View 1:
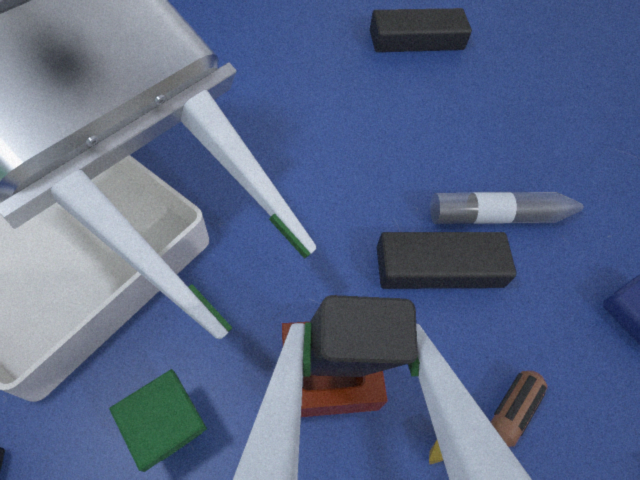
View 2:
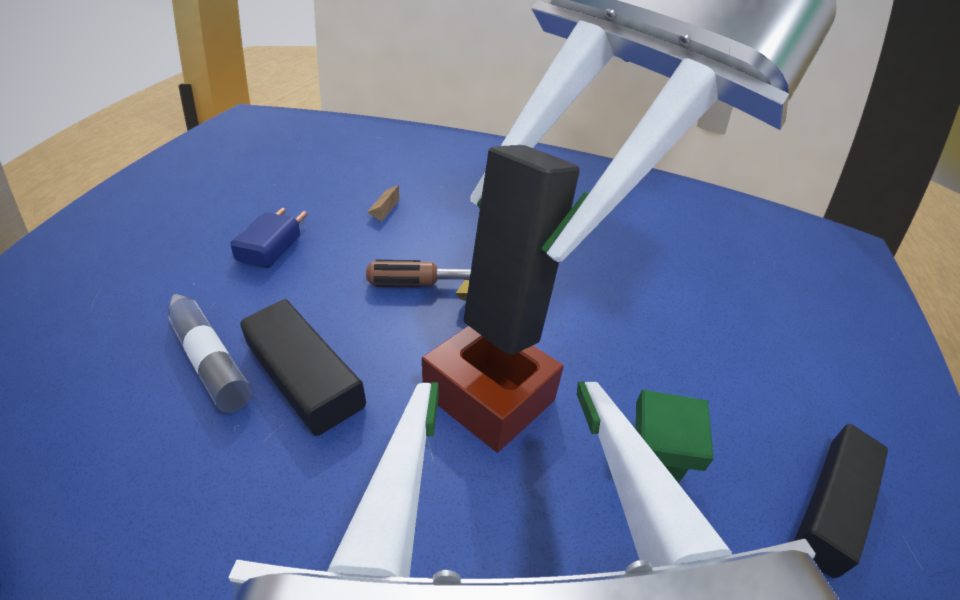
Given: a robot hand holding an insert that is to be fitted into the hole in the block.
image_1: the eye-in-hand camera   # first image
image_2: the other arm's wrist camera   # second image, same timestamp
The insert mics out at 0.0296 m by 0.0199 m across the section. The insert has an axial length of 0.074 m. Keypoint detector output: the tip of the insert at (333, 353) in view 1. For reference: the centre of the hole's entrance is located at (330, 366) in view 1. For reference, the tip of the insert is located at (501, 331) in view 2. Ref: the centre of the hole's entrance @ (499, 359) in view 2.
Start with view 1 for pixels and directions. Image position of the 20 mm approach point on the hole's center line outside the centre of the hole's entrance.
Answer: (334, 354)

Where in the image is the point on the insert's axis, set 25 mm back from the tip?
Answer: (342, 347)

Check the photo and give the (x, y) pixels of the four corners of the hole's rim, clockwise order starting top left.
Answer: (297, 347), (358, 343), (364, 385), (300, 390)

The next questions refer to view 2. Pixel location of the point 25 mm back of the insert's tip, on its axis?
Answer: (511, 279)

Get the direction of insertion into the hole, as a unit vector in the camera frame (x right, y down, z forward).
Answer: [-0.04, 0.77, 0.64]

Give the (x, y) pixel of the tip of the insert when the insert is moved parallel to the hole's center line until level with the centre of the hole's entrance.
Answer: (497, 361)

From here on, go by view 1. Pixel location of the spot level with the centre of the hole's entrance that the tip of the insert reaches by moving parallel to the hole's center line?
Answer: (330, 363)

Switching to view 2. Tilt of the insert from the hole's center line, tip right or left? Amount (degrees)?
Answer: 4° left

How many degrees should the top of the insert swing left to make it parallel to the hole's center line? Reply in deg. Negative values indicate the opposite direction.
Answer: 4

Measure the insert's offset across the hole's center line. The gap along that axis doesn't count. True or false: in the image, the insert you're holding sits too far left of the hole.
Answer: True

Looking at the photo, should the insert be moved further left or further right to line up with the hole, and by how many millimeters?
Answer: Further right, 0.7 mm

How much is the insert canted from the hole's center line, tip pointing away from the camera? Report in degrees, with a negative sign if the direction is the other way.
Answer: -10

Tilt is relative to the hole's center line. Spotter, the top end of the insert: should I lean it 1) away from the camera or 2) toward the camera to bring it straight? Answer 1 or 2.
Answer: 2

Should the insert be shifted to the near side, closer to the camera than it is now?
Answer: No

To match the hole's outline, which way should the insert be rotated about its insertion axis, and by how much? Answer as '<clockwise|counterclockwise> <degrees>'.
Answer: counterclockwise 5

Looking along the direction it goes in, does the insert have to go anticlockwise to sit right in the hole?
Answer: Yes

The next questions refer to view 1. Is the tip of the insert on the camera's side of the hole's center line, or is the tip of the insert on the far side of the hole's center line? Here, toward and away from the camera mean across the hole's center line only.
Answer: Far side

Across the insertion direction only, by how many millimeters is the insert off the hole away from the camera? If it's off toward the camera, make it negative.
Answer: +1.1 mm
